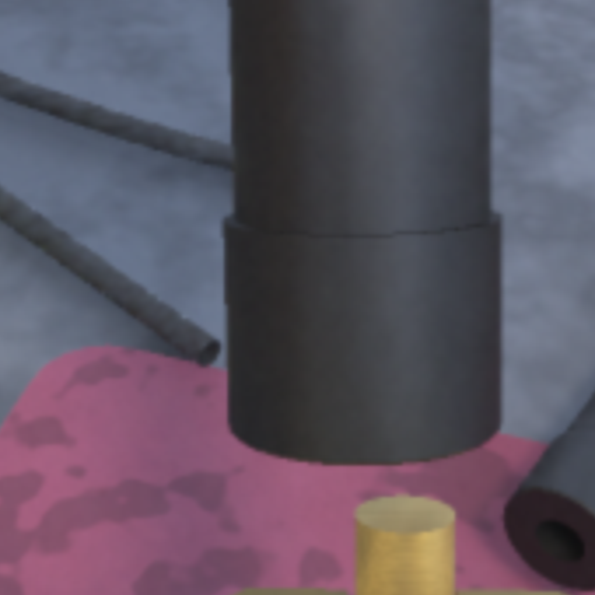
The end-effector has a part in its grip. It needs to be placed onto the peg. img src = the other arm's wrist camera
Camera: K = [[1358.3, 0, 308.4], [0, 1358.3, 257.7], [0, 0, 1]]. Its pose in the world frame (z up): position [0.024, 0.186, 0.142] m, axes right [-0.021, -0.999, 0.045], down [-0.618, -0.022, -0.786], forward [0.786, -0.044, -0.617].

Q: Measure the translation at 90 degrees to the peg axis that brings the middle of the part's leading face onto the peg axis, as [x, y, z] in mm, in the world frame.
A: [0.8, -2.6, -0.3]
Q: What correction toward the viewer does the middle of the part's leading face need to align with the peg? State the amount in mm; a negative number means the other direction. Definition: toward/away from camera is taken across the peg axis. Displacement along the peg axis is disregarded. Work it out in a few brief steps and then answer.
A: Leading end at (364, 426), peg at (405, 514)
Gap along the axis ≈ 5.9 mm
Pushed straight on, it lands at (364, 520)
Its miss has a component of 6.9 px toward the viewer
Scale that way ≈ 6.24 px/mm
Offset = 6.9 / 6.24 = 1.1 mm
=> -1.1
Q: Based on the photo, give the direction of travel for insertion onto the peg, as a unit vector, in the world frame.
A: [-0.46, -0.03, -0.89]
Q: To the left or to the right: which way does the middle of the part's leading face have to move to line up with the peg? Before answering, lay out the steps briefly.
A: Leading end at (364, 426), peg at (405, 514)
Gap along the axis ≈ 5.9 mm
Pushed straight on, it lands at (364, 520)
Its miss has a component of 41.0 px to the left
Scale that way ≈ 16.61 px/mm
Offset = 41.0 / 16.61 = 2.5 mm
=> right
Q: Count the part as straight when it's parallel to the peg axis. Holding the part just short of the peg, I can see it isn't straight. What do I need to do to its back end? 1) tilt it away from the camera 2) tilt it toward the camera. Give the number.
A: 2
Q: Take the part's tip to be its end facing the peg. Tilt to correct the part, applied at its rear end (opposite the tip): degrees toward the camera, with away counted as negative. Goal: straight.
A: 2°
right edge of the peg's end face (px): (455, 514)
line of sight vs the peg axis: 68°
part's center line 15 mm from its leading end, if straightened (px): (365, 174)
